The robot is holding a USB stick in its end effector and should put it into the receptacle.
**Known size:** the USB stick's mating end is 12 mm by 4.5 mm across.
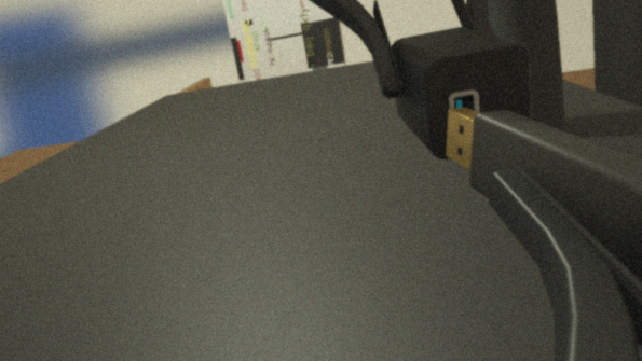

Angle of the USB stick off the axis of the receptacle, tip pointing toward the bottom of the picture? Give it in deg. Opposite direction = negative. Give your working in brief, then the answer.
Tip at (455,131)
30 mm back along its center line: (555,184)
If it were straight, that would be at (523,189)
The difference has a component of 5.1 px toward the top of the picture
At about 5.28 px/mm, that's 5.1 / 5.28 = 1.0 mm
Its tail end leans asin(1.0 / 30) = 2° that way, so its tip points toward the bottom of the picture
So: +2
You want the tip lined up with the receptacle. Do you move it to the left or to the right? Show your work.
Tip at (455,131), receptacle at (465,118)
Gap along the axis ≈ 7.5 mm
Pushed straight in, it lands at (444,122)
Its miss has a component of 20.2 px to the left
Scale that way ≈ 4.04 px/mm
Offset = 20.2 / 4.04 = 5.0 mm
So: right
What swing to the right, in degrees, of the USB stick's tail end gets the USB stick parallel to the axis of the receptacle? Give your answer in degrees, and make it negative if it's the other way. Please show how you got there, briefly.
Tip at (455,131)
30 mm back along its center line: (555,184)
If it were straight, that would be at (523,189)
The difference has a component of 31.9 px to the right
At about 6.05 px/mm, that's 31.9 / 6.05 = 5.3 mm
Its tail end leans asin(5.3 / 30) = 10° that way, so its tip points to the left
So: -10
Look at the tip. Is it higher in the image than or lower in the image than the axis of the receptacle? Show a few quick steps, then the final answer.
Tip at (455,131), receptacle at (465,118)
Gap along the axis ≈ 7.5 mm
Pushed straight in, it lands at (444,122)
Its miss has a component of 4.2 px toward the bottom of the picture
Scale that way ≈ 3.72 px/mm
Offset = 4.2 / 3.72 = 1.1 mm
So: lower
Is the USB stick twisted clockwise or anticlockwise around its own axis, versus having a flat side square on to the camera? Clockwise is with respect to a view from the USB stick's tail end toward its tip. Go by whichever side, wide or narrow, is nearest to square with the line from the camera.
anticlockwise
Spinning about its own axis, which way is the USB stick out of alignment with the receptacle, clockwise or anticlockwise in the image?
It's out clockwise.
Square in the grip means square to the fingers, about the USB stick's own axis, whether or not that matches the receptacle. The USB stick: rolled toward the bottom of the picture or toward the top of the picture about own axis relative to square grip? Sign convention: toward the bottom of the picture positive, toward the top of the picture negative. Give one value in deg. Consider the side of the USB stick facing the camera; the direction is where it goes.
0
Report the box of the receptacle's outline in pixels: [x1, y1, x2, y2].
[453, 94, 476, 141]
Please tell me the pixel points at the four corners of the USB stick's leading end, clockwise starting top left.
(448,109), (466,107), (463,153), (445,155)
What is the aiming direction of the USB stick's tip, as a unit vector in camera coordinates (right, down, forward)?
[-0.08, -0.27, 0.96]
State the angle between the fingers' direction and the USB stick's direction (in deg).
12
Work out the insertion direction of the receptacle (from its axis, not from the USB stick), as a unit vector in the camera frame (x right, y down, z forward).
[0.09, -0.30, 0.95]
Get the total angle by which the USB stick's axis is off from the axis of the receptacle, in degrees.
10
